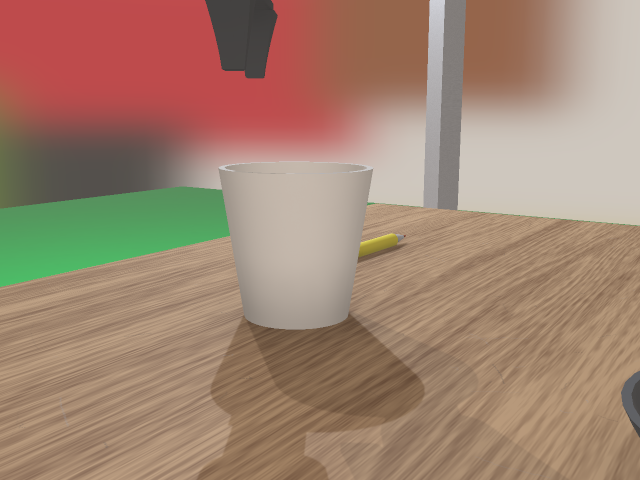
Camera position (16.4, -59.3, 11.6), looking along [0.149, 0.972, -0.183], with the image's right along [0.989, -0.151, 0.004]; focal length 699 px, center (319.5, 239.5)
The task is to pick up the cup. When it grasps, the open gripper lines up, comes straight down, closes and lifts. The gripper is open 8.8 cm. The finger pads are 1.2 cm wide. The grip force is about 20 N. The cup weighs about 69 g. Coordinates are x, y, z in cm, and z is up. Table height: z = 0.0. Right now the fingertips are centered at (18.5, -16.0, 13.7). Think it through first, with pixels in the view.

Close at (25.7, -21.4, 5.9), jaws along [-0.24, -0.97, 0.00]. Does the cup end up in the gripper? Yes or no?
Open fingertips: (381, 226) and (382, 203)
Their height above the table: 5.9 cm
Way in: clear.
The fingers overlap it by 2.5 cm from their tips.
They only catch its edge, so the first finger pushes it aside.
Answer: No
